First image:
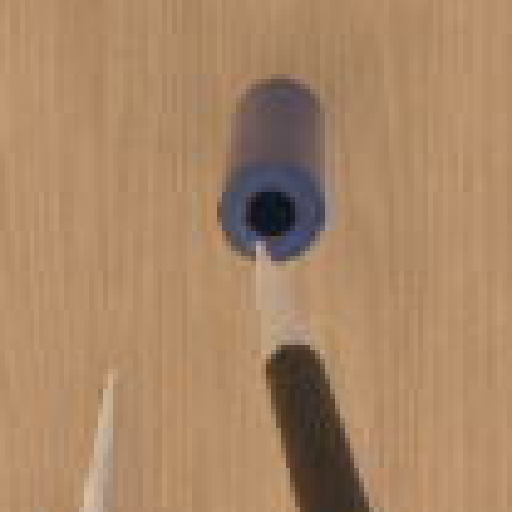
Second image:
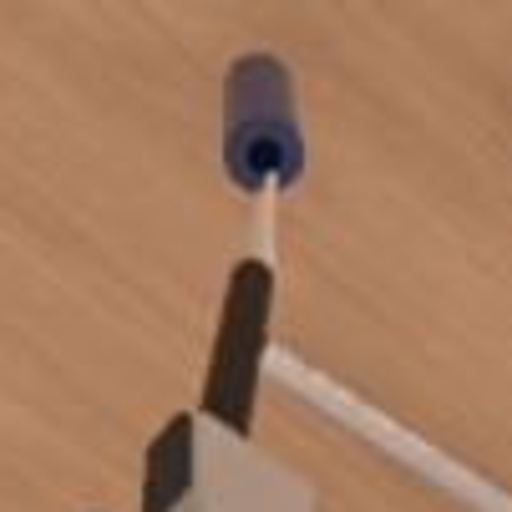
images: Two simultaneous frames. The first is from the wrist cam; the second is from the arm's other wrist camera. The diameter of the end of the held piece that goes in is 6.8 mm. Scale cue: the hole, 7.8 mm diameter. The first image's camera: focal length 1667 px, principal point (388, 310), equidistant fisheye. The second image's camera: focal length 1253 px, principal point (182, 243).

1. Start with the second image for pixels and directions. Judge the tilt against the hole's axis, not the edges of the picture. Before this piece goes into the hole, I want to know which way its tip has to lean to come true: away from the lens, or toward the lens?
Away from the lens
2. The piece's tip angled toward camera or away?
toward
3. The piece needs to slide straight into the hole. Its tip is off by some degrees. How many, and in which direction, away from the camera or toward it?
3.6 degrees, toward the camera.
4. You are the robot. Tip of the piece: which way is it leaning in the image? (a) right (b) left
a
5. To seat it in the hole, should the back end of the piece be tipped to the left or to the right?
right
